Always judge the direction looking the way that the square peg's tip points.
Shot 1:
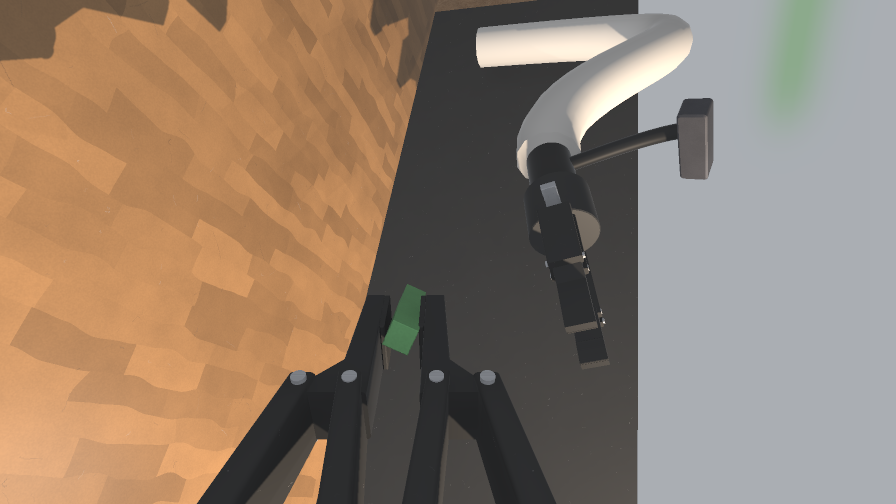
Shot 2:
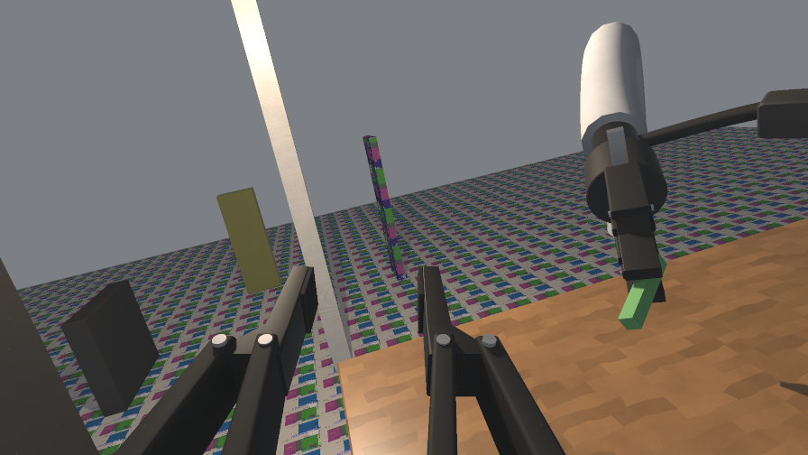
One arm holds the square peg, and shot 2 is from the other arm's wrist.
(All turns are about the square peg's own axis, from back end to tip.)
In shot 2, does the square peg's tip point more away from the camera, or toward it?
toward
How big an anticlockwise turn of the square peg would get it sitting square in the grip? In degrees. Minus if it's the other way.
+25
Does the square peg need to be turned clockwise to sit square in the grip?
no
